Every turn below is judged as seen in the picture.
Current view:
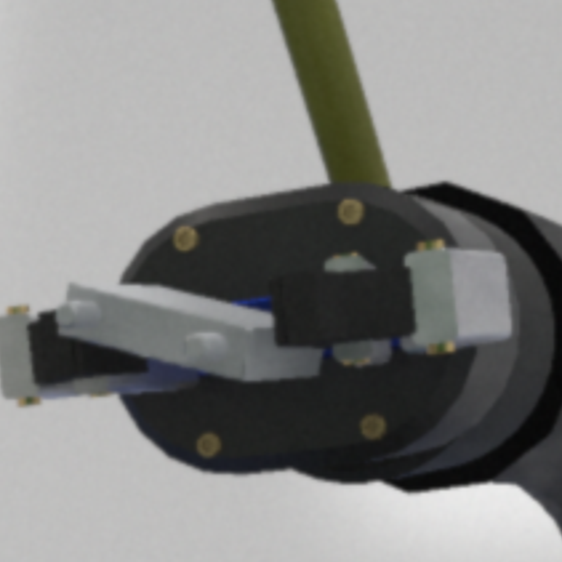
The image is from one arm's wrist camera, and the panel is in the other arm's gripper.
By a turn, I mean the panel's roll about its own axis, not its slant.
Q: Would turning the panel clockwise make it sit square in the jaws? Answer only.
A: No
